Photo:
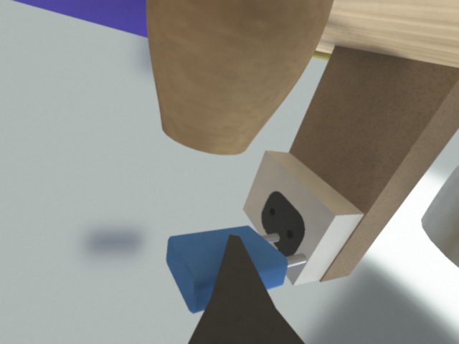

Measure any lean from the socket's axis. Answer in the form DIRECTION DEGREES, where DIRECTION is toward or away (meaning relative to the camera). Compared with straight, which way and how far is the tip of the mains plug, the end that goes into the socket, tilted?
away 2

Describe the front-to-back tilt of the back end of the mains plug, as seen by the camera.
Leaning toward the camera

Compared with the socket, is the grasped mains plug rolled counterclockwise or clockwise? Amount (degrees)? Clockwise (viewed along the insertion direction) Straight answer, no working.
Counterclockwise, 15 degrees

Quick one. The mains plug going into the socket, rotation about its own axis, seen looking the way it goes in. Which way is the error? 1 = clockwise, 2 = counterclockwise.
2

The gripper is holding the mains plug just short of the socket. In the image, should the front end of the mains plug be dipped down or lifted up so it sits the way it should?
down

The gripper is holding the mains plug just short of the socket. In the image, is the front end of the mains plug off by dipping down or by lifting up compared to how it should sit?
up

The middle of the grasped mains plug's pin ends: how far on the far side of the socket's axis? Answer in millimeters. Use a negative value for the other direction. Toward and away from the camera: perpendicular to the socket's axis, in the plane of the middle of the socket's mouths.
-15

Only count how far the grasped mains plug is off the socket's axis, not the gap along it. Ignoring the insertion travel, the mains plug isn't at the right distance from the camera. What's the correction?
Move it farther from the camera.
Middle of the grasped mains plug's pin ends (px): (289, 246)
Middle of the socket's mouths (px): (280, 222)
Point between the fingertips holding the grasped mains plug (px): (229, 256)
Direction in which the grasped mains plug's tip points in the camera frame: [0.86, 0.00, 0.51]
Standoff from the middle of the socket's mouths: 8 mm
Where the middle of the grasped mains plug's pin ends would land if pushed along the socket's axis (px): (302, 245)
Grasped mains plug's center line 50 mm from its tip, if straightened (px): (195, 258)
